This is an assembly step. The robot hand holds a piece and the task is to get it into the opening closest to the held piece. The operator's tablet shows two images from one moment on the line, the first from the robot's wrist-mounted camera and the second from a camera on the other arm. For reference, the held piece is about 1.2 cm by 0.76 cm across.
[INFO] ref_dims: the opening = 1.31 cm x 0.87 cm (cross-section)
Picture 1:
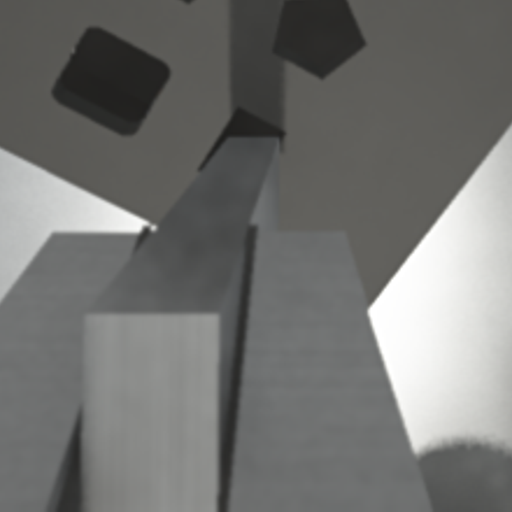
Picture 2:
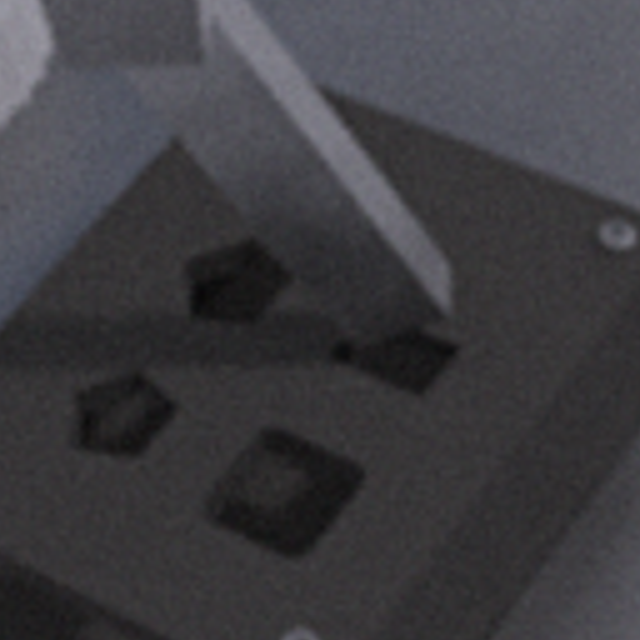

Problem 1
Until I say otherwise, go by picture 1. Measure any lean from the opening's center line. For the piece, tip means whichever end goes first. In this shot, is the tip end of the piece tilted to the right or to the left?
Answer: It's tilted to the right.

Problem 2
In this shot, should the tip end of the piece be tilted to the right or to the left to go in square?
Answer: It should be tilted to the left.

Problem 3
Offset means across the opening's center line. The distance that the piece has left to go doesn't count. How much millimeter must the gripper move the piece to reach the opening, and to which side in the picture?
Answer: 2.5 mm to the left

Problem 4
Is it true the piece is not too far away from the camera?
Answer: No

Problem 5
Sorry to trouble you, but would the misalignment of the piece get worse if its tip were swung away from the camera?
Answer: Yes

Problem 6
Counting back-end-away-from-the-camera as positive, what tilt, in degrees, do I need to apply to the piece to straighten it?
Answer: 23 degrees

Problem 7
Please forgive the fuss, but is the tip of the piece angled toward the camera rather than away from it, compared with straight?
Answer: No

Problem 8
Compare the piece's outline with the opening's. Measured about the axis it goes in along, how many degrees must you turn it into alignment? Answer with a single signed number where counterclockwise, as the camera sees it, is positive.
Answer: -31 degrees
